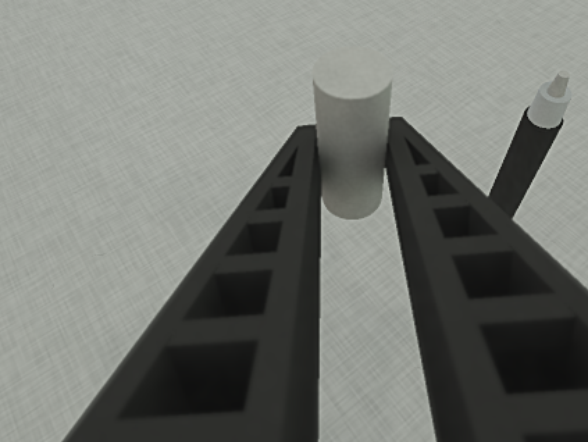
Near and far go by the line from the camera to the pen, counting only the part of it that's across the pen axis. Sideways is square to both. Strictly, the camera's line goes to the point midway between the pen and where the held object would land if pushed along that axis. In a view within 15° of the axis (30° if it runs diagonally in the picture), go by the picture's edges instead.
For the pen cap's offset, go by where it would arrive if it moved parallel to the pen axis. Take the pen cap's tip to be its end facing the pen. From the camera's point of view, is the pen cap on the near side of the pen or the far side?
The near side.
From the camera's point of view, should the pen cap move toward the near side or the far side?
Toward the far side.
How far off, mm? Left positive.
40.5 mm
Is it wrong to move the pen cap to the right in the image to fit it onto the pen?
No
